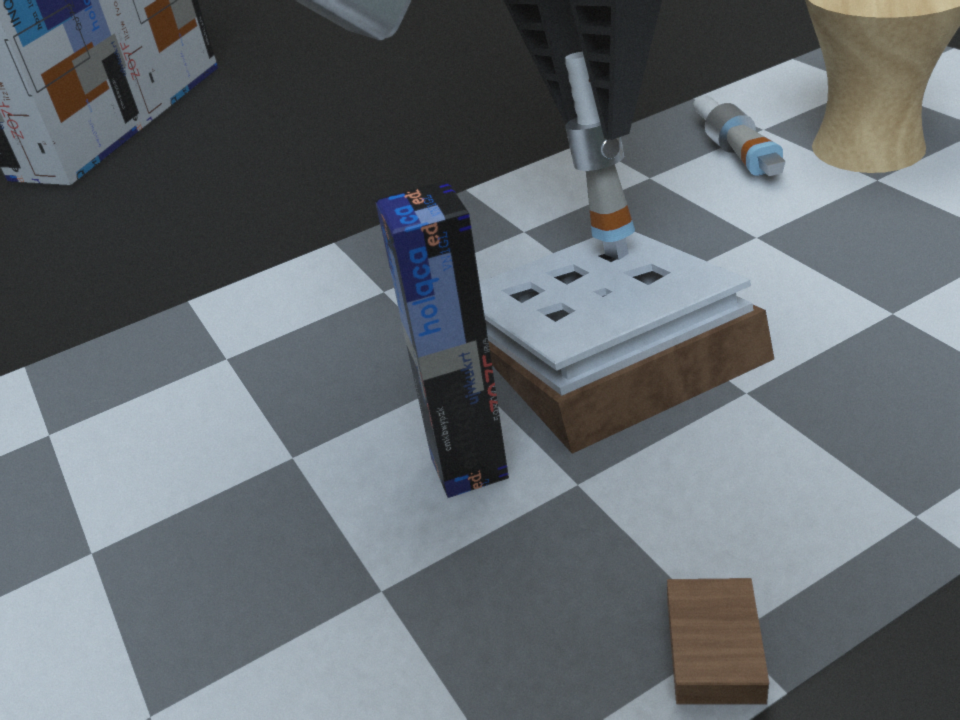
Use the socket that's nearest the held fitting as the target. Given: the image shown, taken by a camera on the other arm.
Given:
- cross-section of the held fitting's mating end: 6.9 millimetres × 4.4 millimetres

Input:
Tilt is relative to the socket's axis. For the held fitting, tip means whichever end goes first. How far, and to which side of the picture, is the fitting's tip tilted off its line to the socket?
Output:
1.8° to the right
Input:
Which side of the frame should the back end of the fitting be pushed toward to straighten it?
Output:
Right
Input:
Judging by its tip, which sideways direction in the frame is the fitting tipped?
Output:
Right
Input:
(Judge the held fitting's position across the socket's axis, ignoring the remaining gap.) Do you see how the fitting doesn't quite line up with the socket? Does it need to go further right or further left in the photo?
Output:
It needs to go further left.
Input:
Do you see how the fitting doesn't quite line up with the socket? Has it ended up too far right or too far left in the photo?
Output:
It's ended up too far right.
